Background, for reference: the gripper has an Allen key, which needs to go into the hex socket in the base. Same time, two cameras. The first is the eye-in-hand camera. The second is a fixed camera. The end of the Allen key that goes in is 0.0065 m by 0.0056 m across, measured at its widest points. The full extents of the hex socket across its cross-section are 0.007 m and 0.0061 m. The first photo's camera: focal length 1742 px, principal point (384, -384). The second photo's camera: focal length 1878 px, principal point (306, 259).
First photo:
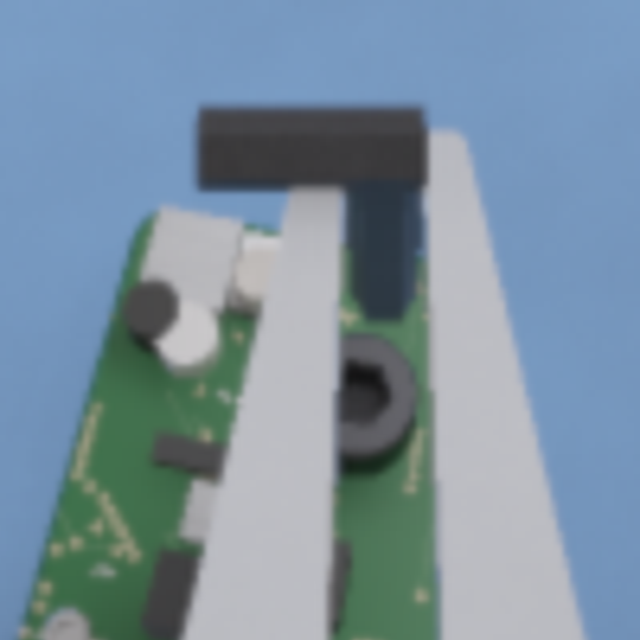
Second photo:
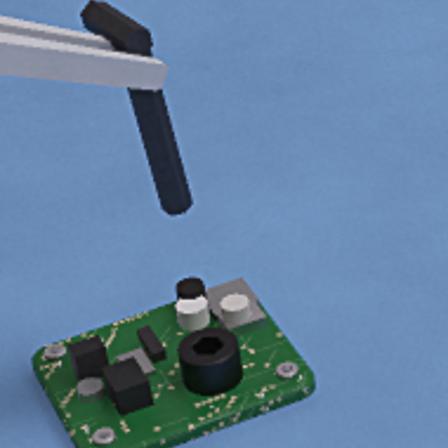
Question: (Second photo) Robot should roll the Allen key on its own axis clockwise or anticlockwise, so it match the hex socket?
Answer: clockwise

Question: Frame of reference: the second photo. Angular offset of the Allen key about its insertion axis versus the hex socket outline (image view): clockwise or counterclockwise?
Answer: counterclockwise

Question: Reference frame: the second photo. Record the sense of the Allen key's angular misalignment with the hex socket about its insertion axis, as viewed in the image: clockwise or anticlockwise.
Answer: anticlockwise

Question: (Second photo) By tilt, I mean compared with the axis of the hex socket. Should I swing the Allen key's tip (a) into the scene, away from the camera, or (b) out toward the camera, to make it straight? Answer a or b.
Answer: b

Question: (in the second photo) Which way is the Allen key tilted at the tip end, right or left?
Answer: Right

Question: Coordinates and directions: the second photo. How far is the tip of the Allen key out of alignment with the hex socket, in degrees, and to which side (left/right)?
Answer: 5 degrees, right

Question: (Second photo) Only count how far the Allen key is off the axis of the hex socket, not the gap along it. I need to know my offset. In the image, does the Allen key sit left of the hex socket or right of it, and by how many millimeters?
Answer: Left of it, 1.2 mm

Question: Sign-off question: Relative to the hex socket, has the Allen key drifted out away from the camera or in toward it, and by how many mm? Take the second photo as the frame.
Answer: In toward the camera, 3.2 mm

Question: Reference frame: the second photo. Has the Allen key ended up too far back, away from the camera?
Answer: No
